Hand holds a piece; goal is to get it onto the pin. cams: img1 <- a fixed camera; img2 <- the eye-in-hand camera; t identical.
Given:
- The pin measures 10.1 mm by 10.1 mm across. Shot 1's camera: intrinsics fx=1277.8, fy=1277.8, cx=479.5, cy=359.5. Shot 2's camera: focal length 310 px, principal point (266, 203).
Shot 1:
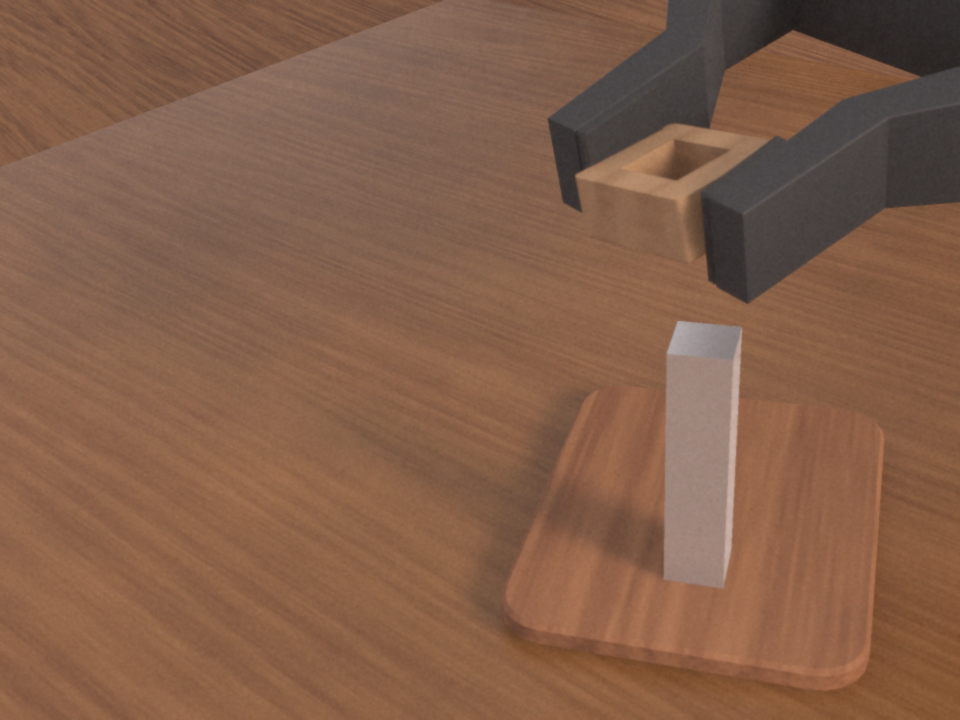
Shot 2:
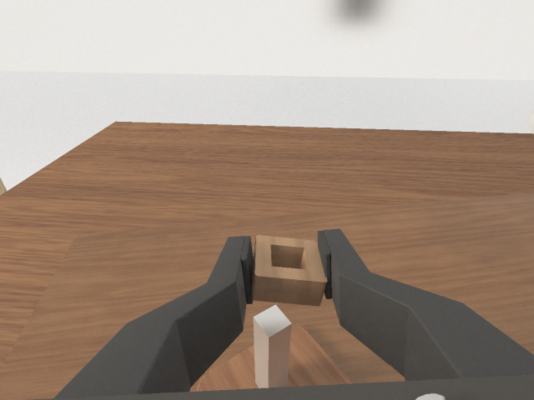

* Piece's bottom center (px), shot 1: (684, 220)
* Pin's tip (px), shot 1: (704, 340)
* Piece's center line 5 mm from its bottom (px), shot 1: (679, 189)
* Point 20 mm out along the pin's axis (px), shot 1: (708, 223)
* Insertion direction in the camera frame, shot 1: [0.07, 0.85, 0.52]
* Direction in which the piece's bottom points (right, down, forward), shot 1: [0.22, 0.85, 0.48]
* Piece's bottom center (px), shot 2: (284, 280)
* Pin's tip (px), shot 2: (272, 320)
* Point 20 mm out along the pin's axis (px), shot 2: (273, 281)
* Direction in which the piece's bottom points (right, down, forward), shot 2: [-0.13, 0.88, 0.46]
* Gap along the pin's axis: 19.6 mm
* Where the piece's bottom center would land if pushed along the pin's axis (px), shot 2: (282, 317)
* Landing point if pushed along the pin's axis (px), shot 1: (682, 333)

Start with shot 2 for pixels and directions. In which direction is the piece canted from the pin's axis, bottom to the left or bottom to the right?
Left

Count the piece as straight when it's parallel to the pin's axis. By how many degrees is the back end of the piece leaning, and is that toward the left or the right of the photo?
7°, toward the right.

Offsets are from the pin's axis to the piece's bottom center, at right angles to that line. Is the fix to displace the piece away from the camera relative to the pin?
No

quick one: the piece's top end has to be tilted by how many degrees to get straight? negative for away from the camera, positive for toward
+6°

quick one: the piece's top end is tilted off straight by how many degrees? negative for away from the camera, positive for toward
-6°

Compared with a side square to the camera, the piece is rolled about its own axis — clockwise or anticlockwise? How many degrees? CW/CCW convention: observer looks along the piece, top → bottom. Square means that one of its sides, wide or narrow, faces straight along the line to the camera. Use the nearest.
11 degrees anticlockwise

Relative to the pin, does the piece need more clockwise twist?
No.

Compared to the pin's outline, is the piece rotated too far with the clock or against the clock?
with
